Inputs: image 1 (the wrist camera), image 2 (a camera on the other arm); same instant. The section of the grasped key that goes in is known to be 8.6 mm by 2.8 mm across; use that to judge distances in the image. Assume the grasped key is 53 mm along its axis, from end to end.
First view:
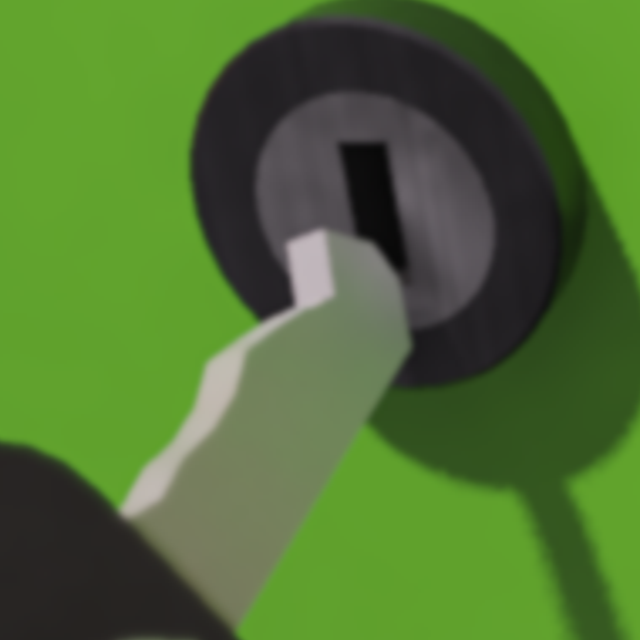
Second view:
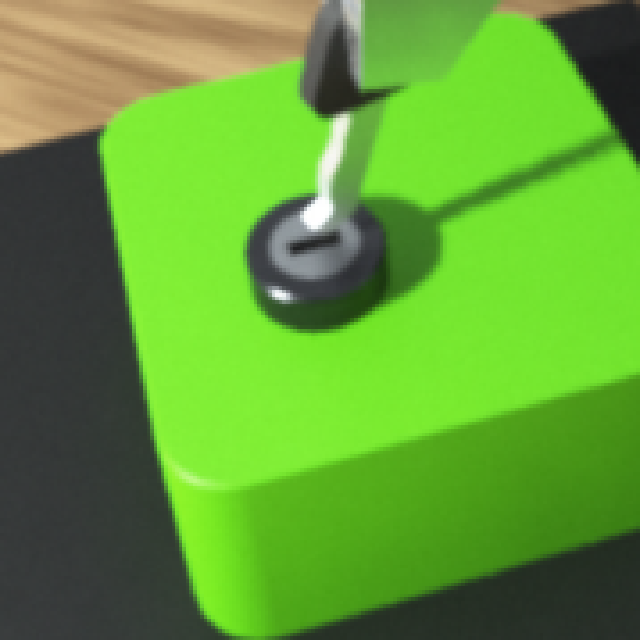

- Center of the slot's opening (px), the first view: (376, 215)
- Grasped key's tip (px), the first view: (368, 268)
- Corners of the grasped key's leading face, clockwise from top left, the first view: (337, 256), (372, 243), (398, 279), (363, 291)
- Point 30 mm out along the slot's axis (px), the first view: (189, 387)
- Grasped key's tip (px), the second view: (326, 225)
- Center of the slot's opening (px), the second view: (314, 243)
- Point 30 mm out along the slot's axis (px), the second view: (293, 102)
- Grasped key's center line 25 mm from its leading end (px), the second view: (357, 116)
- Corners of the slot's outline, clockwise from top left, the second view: (285, 243), (338, 229), (343, 243), (290, 257)
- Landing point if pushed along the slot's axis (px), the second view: (328, 239)
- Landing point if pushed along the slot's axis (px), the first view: (383, 252)

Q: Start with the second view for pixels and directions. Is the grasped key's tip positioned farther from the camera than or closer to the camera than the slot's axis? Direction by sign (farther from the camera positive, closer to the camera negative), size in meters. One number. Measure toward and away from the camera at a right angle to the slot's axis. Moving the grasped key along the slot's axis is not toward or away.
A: 0.000

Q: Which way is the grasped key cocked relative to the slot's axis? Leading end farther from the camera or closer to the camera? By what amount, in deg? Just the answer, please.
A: Farther, 5°

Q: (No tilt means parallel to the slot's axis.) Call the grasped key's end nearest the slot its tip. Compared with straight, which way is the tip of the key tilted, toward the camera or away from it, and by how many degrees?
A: Away from the camera, 5°

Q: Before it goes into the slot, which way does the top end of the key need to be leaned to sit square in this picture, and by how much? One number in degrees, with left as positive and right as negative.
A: 16°

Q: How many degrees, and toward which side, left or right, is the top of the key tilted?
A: 16 degrees, right

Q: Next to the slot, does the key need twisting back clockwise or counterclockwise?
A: clockwise

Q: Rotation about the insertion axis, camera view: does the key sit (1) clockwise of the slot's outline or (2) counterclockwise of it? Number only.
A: 2
